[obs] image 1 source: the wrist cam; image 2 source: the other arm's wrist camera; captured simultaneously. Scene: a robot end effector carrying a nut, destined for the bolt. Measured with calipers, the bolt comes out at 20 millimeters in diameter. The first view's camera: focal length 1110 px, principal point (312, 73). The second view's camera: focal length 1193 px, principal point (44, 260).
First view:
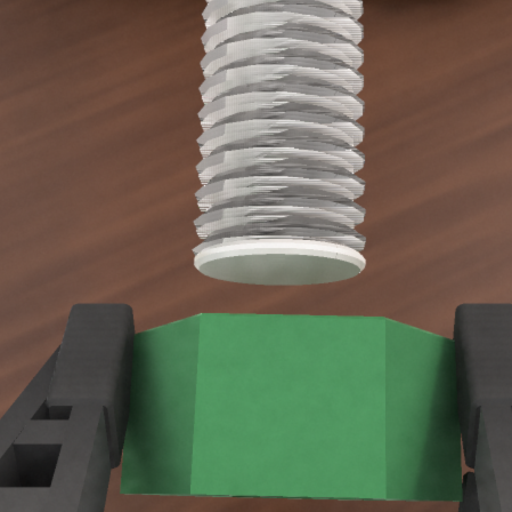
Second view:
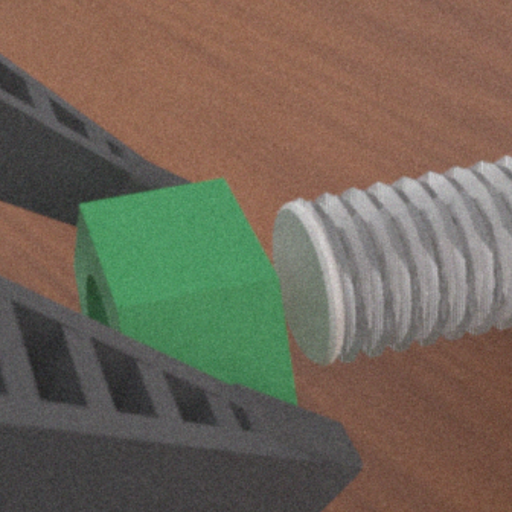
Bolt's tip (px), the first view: (279, 270)
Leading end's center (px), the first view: (295, 337)
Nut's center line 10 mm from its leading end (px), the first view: (292, 429)
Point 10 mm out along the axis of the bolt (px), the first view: (278, 362)
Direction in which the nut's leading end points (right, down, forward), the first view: [0.02, -0.93, 0.36]
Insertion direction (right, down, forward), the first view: [0.00, -0.93, 0.36]
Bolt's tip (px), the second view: (299, 285)
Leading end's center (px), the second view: (248, 334)
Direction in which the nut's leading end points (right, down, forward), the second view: [0.98, -0.18, 0.09]
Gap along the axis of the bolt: 6.7 mm
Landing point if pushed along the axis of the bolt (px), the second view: (303, 322)
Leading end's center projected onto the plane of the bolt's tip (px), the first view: (295, 277)

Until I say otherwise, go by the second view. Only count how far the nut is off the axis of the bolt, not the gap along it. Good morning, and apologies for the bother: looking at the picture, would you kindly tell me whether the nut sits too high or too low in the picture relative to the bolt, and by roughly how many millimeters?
Too low, by 4.3 mm

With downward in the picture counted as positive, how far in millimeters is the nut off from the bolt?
+4.3 mm

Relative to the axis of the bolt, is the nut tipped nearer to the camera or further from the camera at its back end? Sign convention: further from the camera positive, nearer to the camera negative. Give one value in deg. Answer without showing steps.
1

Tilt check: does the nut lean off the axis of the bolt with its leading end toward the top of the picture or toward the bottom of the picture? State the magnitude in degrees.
1 deg down

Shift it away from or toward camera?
Toward

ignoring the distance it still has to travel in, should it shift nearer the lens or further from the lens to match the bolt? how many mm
nearer the lens, 1.7 mm

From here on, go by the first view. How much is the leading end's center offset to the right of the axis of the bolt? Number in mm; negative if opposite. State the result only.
1.8

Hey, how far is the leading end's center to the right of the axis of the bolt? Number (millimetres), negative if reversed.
1.8
